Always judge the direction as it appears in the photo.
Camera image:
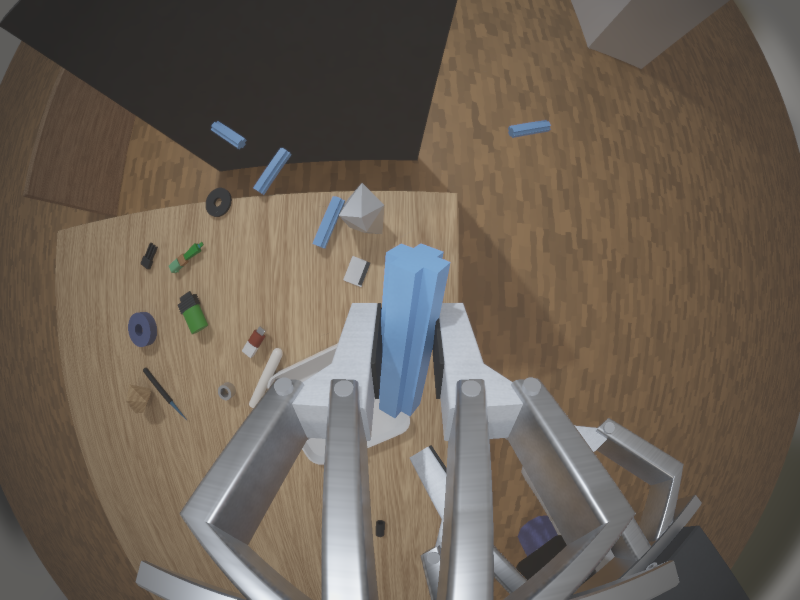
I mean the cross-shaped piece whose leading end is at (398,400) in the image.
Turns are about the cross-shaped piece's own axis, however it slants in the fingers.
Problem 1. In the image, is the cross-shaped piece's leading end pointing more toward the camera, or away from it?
Away

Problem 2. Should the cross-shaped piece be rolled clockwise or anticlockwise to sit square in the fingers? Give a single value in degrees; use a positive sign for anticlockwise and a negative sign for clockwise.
32
